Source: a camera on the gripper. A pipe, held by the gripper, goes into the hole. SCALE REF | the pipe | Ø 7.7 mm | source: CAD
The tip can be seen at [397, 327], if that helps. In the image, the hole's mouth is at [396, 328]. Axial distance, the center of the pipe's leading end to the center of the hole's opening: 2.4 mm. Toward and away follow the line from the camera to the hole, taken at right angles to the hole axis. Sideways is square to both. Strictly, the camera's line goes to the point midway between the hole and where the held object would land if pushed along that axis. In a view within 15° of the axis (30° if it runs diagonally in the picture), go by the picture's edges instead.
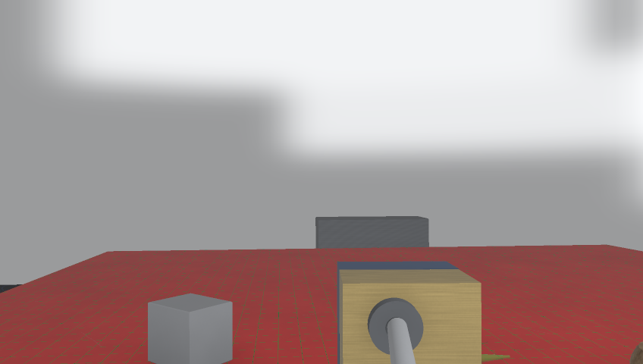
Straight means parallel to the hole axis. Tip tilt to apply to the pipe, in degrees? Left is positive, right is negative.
+6°
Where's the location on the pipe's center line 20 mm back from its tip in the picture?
[400, 344]
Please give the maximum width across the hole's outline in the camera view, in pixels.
22
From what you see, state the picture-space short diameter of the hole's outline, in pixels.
22
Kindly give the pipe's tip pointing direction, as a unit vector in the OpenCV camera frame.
[0.10, -0.01, 0.99]
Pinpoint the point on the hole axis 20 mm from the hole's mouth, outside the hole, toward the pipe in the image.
[405, 344]
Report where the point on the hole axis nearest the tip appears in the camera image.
[397, 330]
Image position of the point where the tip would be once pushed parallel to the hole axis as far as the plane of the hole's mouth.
[396, 325]
